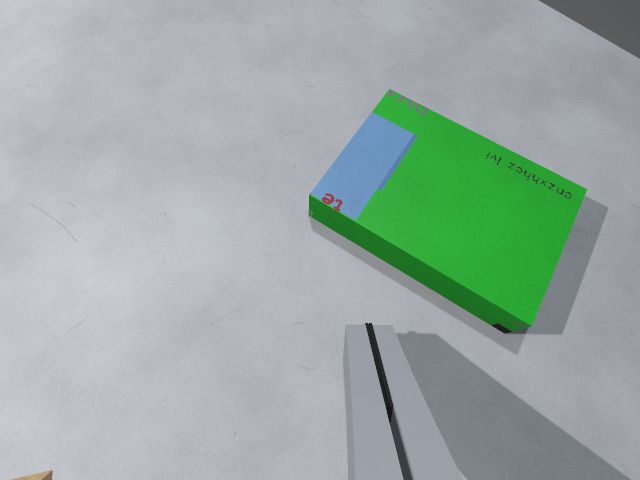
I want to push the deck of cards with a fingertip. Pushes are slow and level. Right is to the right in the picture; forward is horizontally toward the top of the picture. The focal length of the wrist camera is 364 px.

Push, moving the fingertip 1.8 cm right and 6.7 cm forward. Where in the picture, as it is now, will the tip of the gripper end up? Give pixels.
(403, 170)

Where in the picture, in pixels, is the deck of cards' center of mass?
(443, 202)

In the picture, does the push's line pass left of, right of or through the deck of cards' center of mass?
Left of it

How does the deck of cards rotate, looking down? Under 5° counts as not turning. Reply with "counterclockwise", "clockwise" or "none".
clockwise
